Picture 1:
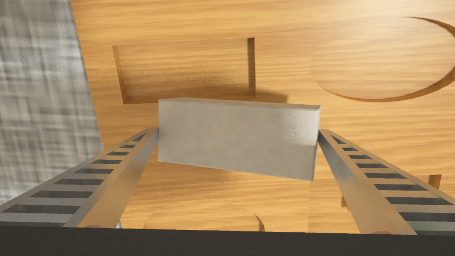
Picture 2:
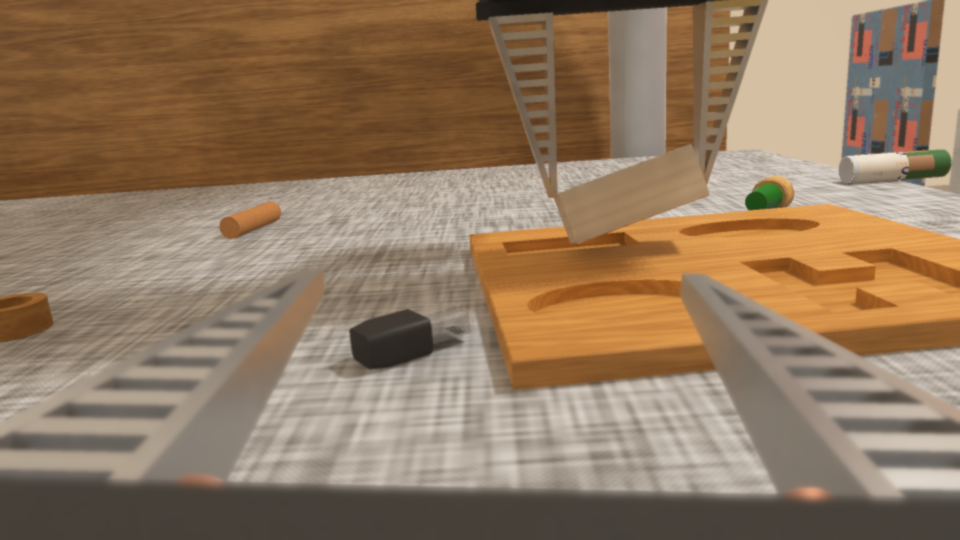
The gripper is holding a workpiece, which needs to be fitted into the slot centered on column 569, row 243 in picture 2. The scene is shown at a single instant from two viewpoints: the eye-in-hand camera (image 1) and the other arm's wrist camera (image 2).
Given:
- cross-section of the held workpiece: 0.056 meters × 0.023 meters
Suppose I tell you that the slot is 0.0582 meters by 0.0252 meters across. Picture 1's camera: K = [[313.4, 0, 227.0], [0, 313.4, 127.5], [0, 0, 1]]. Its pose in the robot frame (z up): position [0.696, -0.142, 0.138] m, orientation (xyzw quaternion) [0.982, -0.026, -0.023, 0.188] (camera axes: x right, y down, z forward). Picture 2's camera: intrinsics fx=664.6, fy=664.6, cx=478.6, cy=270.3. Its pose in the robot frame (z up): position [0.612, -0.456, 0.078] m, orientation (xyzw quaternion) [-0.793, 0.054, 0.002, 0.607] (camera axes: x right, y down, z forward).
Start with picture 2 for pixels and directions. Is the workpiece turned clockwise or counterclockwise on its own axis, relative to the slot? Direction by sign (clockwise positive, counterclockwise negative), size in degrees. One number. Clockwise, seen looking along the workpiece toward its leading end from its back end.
3.4
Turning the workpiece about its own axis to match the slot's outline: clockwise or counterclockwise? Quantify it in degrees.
3.4° counterclockwise
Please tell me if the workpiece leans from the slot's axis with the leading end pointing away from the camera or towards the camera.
towards
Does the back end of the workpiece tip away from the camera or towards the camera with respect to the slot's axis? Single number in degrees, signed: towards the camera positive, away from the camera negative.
-10.4
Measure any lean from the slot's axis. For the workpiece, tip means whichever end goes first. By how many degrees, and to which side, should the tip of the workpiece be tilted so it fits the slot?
18.6° to the left
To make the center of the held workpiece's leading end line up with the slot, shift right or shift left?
left
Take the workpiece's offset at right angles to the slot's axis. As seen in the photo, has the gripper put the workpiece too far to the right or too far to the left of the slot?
It has put it too far to the right.
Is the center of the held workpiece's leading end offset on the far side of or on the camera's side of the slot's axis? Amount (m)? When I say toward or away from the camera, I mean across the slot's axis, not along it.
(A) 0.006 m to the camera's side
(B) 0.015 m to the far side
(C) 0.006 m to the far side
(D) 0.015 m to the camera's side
D
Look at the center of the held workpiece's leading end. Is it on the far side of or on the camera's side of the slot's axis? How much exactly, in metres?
0.015 m to the camera's side
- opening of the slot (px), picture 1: (185, 72)
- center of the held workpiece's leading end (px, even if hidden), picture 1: (246, 129)
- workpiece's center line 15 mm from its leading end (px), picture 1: (236, 134)
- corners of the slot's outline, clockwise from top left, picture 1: (112, 45), (254, 37), (256, 98), (123, 104)
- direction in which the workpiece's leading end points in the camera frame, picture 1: [0.31, -0.13, 0.94]
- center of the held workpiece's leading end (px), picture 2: (637, 221)
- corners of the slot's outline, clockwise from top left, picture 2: (501, 242), (624, 232), (641, 243), (508, 255)
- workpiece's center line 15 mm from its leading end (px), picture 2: (625, 187)
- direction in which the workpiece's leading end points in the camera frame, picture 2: [0.35, 0.94, 0.03]
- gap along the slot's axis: 0.012 m
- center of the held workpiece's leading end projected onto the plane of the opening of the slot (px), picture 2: (637, 249)
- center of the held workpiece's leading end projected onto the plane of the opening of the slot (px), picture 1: (246, 119)
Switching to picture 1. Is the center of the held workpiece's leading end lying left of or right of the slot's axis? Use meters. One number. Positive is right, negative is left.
0.030
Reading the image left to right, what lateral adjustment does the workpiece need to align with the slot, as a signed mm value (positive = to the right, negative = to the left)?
-30 mm
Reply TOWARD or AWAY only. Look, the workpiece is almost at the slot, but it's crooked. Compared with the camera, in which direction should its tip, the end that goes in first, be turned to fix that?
TOWARD
